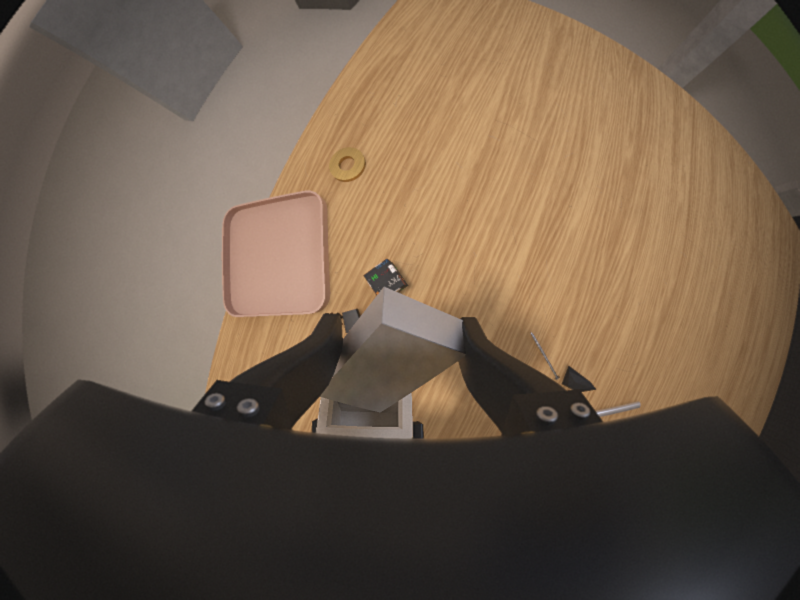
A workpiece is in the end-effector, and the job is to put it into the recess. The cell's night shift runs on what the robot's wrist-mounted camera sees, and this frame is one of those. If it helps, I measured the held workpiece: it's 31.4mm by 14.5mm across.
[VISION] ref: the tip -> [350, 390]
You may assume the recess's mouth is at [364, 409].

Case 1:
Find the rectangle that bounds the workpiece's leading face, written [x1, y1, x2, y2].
[315, 367, 381, 412]
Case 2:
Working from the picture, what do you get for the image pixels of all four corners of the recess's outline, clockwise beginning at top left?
[333, 393], [398, 395], [398, 425], [330, 423]
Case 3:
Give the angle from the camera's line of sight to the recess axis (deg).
21
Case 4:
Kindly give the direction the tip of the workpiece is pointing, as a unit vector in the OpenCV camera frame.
[-0.51, 0.58, 0.64]
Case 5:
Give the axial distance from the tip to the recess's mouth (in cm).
1.62
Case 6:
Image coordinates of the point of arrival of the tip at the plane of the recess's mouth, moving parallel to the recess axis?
[354, 403]
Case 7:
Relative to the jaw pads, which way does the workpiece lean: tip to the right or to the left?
left
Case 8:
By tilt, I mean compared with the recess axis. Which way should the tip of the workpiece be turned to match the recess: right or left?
Right
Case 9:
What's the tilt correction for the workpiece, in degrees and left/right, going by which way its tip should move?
28° right
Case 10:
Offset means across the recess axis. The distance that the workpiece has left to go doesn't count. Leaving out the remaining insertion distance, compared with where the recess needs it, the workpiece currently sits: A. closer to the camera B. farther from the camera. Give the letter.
B
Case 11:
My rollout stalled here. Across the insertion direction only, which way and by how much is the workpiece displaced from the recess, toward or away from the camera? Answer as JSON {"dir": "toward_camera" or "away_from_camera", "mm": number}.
{"dir": "away_from_camera", "mm": 4.6}
